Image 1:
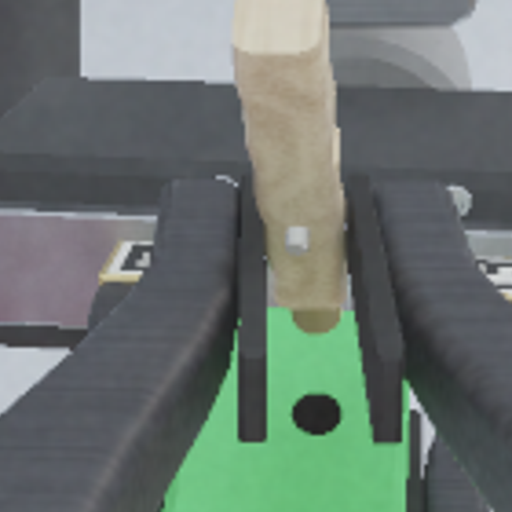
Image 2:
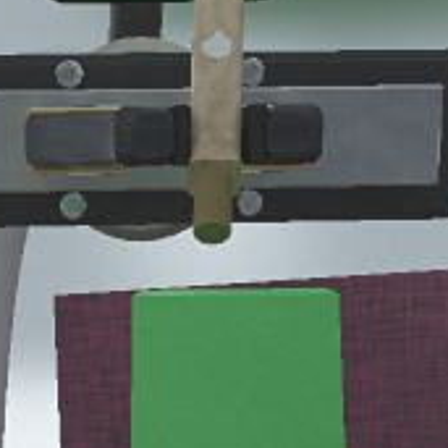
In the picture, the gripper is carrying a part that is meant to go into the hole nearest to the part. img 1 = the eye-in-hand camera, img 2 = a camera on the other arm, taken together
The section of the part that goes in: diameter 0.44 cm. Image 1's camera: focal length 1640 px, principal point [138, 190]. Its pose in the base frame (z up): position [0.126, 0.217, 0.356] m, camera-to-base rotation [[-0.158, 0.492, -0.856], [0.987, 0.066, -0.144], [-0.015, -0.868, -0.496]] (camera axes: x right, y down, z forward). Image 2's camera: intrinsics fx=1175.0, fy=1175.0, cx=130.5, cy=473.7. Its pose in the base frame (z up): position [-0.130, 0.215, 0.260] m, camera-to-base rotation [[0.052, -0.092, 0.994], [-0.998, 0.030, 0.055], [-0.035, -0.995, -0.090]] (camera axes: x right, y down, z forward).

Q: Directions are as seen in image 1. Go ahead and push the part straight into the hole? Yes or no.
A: No. Swing the part's tail end 2.9° to the right and 8.9° further from the camera, pivoting on its tip. Move the part 4 mm nearer to the camera. Then guide it straight in.
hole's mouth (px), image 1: [316, 413]
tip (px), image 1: [316, 313]
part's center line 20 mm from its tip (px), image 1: [301, 197]
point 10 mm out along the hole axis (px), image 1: [315, 351]
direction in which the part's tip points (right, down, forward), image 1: [0.15, 0.51, 0.84]
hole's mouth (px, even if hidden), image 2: [210, 330]
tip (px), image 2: [211, 233]
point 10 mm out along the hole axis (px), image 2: [209, 250]
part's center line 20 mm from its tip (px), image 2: [216, 95]
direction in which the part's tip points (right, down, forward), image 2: [-0.06, 0.91, -0.41]
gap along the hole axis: 10 mm
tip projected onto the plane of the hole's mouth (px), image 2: [212, 317]
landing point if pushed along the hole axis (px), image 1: [317, 377]

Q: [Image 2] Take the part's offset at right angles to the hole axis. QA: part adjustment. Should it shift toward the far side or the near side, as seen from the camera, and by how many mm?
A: Far side, 4 mm

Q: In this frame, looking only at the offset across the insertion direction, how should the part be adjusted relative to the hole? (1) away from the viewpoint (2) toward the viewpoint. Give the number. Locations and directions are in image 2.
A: 1
